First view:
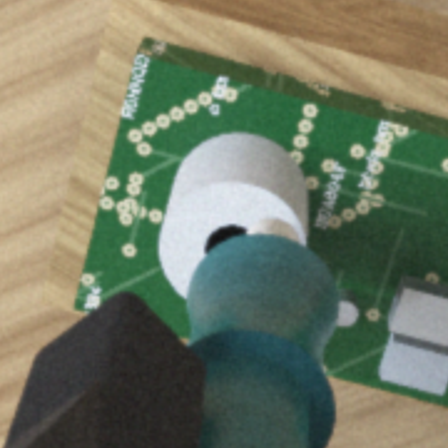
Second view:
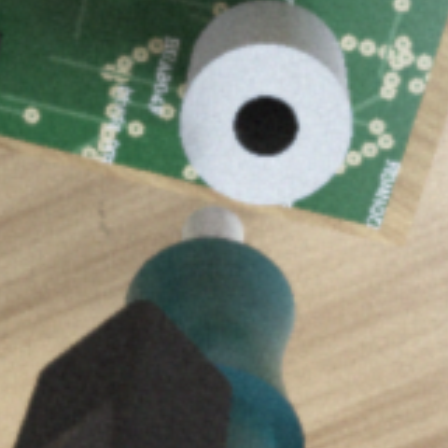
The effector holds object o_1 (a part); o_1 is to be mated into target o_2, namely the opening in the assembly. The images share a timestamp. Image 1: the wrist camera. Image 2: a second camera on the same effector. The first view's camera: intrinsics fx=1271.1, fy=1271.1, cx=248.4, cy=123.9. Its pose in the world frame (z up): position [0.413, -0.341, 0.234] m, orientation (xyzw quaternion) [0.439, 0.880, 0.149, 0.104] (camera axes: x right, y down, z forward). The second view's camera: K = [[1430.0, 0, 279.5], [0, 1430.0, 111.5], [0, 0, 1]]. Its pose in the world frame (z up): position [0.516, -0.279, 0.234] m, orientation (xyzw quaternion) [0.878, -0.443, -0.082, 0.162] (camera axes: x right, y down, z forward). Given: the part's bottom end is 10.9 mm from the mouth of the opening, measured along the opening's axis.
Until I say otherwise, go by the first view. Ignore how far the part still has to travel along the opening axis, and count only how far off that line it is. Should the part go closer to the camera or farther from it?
Farther
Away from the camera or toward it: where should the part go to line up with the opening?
Away from it
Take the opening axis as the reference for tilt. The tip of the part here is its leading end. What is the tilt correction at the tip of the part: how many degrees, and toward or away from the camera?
2° toward the camera
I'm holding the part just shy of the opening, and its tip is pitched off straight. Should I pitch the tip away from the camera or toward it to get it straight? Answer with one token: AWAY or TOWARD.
TOWARD
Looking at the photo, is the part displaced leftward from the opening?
No
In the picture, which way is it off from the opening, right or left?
right
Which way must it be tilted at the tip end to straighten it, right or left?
left
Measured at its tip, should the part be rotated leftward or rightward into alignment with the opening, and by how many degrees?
Leftward, 2°
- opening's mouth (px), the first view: [232, 250]
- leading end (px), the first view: [272, 241]
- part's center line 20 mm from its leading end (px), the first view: [258, 329]
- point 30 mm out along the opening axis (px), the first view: [212, 391]
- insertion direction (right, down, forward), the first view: [0.05, -0.35, 0.93]
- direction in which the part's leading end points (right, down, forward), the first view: [0.08, -0.32, 0.94]
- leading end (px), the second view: [212, 232]
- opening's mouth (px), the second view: [265, 126]
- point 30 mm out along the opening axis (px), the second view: [262, 262]
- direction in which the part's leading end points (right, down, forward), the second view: [-0.03, -0.39, 0.92]
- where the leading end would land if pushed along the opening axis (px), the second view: [217, 186]
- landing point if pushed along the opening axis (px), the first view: [275, 200]
